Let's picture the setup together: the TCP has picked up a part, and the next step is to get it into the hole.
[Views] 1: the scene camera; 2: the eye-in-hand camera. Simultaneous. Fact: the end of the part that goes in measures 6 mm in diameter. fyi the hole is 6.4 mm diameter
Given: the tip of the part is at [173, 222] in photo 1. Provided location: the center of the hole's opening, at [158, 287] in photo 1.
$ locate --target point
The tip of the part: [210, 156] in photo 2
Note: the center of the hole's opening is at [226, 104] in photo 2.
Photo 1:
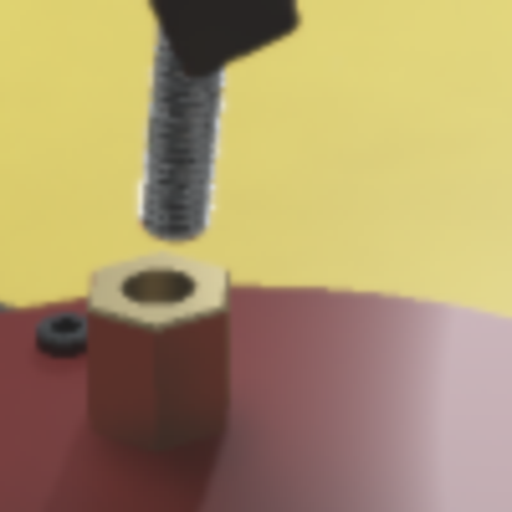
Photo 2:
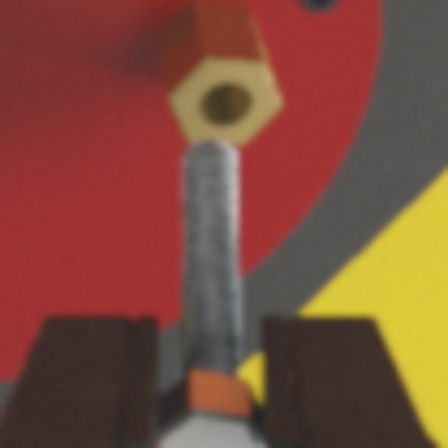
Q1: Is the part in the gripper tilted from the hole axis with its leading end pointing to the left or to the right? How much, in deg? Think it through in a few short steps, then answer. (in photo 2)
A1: Leading end at [210, 156]
30 mm back along its center line: [210, 385]
If it were straight, that would be at [263, 368]
The difference has a component of 55.9 px to the left
At about 10.47 px/mm, that's 55.9 / 10.47 = 5.3 mm
Its rear end leans asin(5.3 / 30) = 10° that way, so its leading end points to the right
=> right, 10°
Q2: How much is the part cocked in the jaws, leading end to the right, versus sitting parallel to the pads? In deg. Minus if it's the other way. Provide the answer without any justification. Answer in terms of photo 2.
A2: 0
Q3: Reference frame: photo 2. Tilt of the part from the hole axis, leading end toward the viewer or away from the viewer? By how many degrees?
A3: toward, 1°
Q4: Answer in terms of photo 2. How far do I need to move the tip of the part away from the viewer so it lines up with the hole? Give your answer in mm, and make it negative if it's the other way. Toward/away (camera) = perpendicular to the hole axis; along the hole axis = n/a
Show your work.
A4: Photo 2: leading end at [210, 156], hole at [226, 104]
Photo 1: leading end at [173, 222], hole at [158, 287]
Let g be the gap along the axis, d the offset away from photo 2's camera, and s the offset to the right in photo 2
s ≈ -3.2 mm
In photo 2 it looks 4.9 mm out along the axis: 0.65 g + 0.76 d + 0.01 s = 4.9
In photo 1 it looks 1.3 mm across the axis (right is positive): 0.94 d - 0.35 s = 1.3
Solving: g = 7.4 mm, d = 0.2 mm
=> -0.2
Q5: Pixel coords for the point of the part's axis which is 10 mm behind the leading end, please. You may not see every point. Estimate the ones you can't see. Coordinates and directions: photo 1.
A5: [184, 119]
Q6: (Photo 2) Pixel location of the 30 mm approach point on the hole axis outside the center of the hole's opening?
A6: [279, 300]
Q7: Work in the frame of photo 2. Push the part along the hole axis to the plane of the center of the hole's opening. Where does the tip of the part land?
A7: [199, 113]
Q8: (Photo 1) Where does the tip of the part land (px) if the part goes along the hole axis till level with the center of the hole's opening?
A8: [174, 303]
